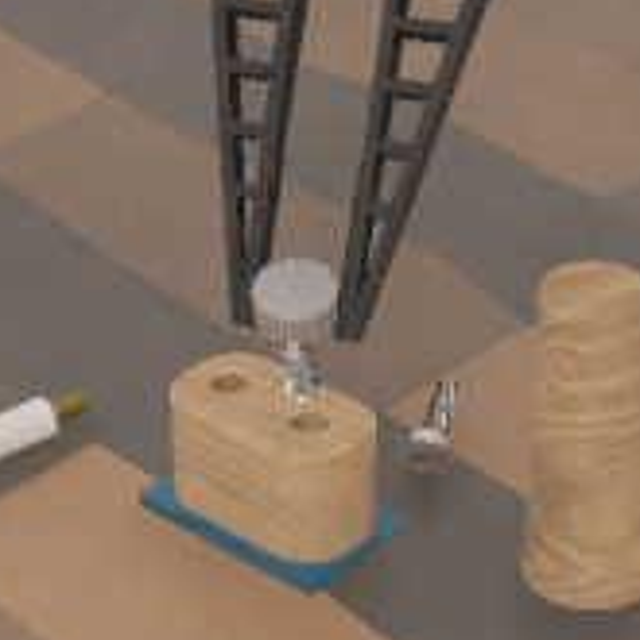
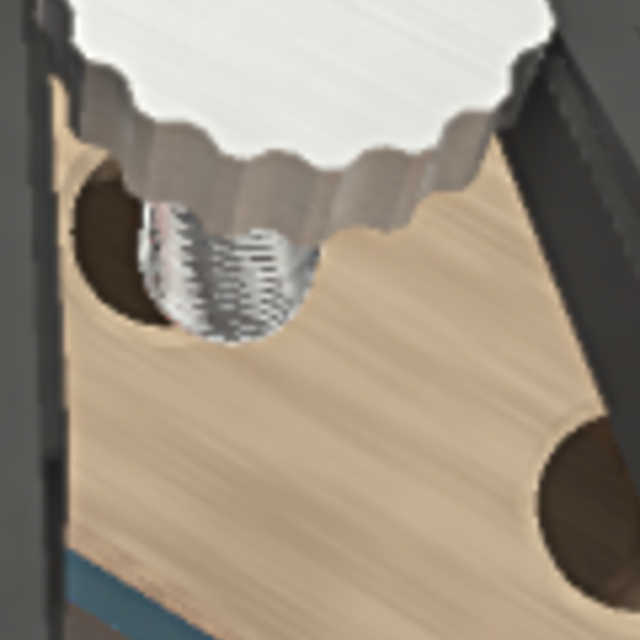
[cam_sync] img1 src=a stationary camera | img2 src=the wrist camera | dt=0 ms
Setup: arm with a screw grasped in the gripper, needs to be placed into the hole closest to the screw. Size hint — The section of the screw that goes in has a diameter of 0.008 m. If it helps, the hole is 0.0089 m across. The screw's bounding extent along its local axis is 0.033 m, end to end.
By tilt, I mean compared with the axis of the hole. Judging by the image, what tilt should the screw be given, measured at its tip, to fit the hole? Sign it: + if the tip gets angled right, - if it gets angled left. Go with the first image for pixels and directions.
-2°

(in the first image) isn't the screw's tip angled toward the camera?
no

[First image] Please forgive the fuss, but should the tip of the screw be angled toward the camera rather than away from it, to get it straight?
Yes

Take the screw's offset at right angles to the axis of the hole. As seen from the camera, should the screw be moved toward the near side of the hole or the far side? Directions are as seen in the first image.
near

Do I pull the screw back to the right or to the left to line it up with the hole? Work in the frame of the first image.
right
